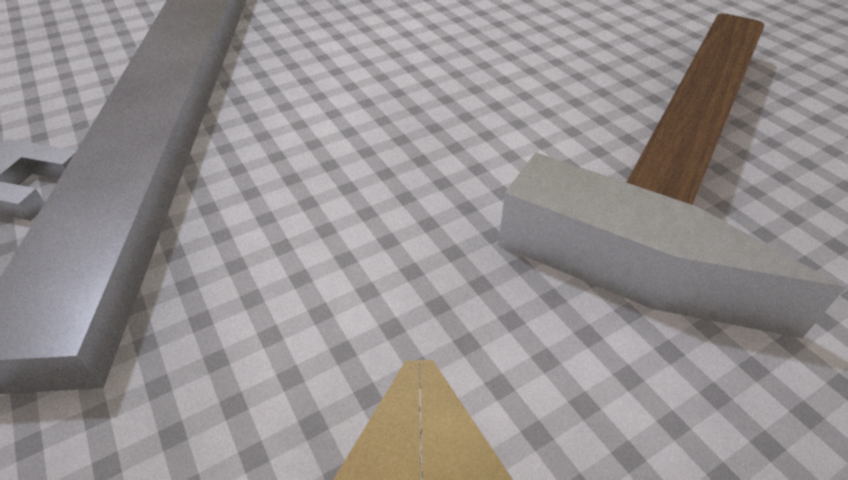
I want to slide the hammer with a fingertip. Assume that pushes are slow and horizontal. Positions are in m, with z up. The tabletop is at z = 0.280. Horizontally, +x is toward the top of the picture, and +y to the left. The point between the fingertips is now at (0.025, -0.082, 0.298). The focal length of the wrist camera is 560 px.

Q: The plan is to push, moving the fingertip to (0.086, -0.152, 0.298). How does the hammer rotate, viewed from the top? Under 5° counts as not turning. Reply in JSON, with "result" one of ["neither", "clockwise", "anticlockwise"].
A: {"result": "neither"}

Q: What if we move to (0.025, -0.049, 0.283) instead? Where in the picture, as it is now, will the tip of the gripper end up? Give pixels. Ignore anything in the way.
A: (288, 415)

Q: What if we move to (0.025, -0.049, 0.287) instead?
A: (283, 407)
